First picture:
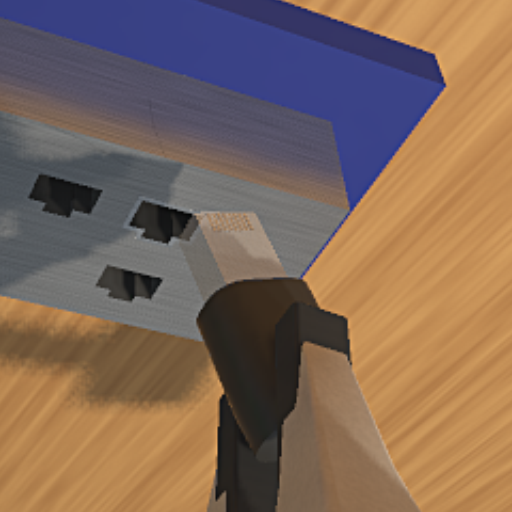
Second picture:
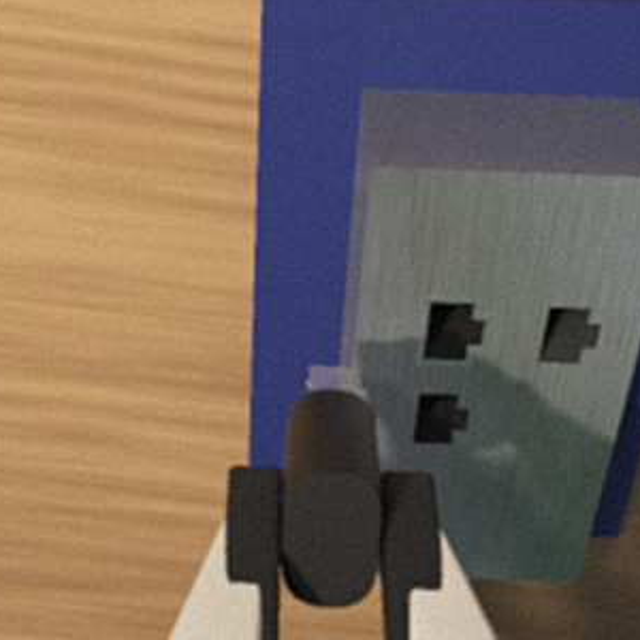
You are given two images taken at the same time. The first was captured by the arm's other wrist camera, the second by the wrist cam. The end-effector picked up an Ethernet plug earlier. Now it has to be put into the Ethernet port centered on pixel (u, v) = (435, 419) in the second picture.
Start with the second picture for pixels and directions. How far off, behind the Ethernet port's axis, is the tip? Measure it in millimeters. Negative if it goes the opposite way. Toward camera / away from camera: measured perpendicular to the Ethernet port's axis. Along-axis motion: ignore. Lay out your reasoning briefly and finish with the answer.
The second picture: tip at (329,402), Ethernet port at (435,419)
The first picture: tip at (216,225), Ethernet port at (65,194)
Let g be the gap along the axis, d the offset away from the second picture's camera, and s the offset to the right in the second picture
s ≈ -16.6 mm
In the second picture it looks -4.2 mm out along the axis: 0.71 g + 0.7 d + 0.04 s = -4.2
In the first picture it looks 24.5 mm across the axis (right is positive): -1.0 d - 0.1 s = 24.5
Solving: g = 17.5 mm, d = -22.8 mm
Answer: -22.8
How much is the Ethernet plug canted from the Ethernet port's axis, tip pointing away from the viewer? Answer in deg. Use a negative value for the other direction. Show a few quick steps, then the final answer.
If it were straight, the Ethernet plug would be seen about 44° from end-on
It's seen about 25° from end-on
Its back end leans 44 - 25 = 19° toward the viewer, so its tip points away from the viewer
Answer: 19
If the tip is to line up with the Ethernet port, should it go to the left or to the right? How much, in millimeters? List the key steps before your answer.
Tip at (329,402), Ethernet port at (435,419)
Gap along the axis ≈ 17.7 mm
Pushed straight in, it lands at (327,324)
Its miss has a component of 98.9 px to the left
Scale that way ≈ 5.97 px/mm
Offset = 98.9 / 5.97 = 16.6 mm
Answer: 16.6 mm right
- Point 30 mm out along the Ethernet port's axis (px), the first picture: (49,334)
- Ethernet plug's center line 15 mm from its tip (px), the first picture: (252,301)
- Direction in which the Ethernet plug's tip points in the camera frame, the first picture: [-0.37, -0.64, 0.67]
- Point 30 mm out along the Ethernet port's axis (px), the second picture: (457,566)
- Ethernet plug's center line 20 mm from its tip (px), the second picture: (330,468)
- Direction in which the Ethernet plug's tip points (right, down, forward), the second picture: [0.04, -0.19, 0.98]
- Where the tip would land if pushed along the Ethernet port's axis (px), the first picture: (211,149)
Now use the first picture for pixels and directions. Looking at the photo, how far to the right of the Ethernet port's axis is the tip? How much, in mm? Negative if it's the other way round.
25.8
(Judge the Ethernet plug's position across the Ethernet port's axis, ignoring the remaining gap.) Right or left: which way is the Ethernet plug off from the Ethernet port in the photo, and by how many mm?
Right, 25.8 mm
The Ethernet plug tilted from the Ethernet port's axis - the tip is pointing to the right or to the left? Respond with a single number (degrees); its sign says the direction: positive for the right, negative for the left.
-19
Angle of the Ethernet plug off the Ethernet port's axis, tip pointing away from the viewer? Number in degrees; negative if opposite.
-5
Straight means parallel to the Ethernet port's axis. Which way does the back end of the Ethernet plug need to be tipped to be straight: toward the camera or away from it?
The back end needs to be tipped toward the camera.
